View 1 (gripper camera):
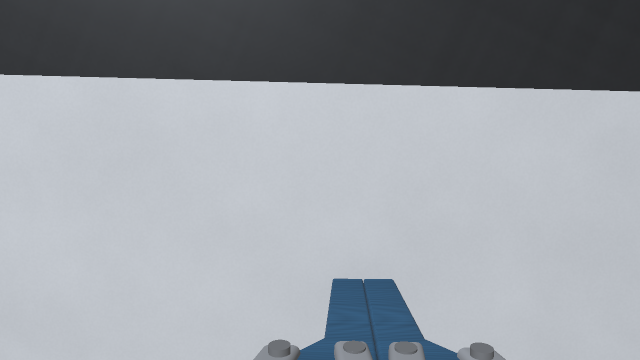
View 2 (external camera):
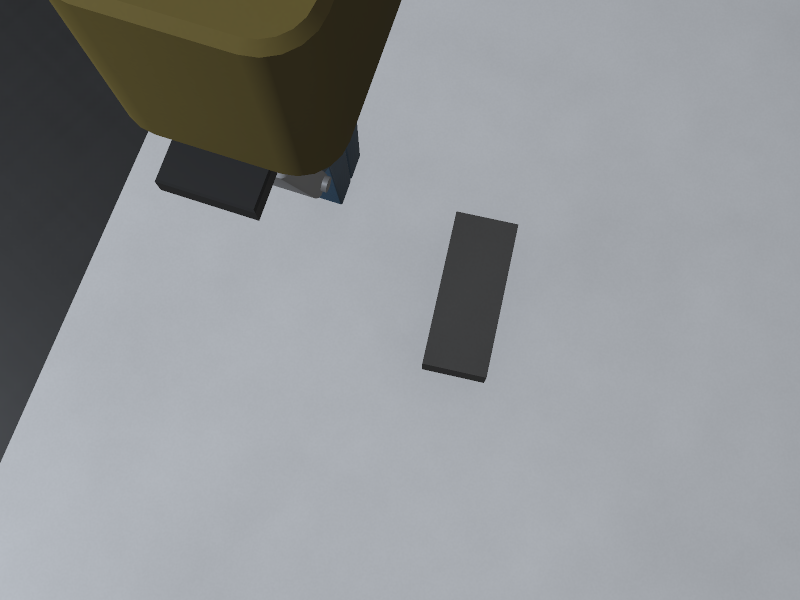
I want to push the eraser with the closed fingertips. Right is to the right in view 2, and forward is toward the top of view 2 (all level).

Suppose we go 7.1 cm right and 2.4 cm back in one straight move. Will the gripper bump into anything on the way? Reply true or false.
true
